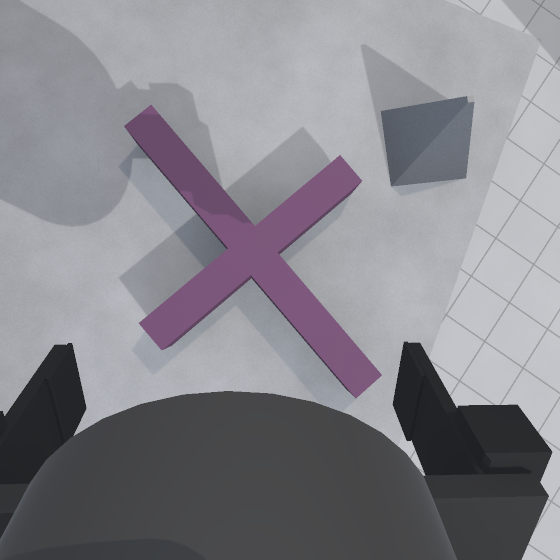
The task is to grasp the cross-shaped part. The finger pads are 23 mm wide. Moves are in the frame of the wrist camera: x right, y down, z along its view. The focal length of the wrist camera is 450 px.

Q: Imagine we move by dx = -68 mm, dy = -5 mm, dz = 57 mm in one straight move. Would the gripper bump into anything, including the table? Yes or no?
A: No

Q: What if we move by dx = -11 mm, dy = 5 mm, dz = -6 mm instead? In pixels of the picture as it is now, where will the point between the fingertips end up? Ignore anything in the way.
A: [199, 399]

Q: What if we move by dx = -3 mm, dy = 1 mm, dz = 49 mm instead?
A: [244, 352]
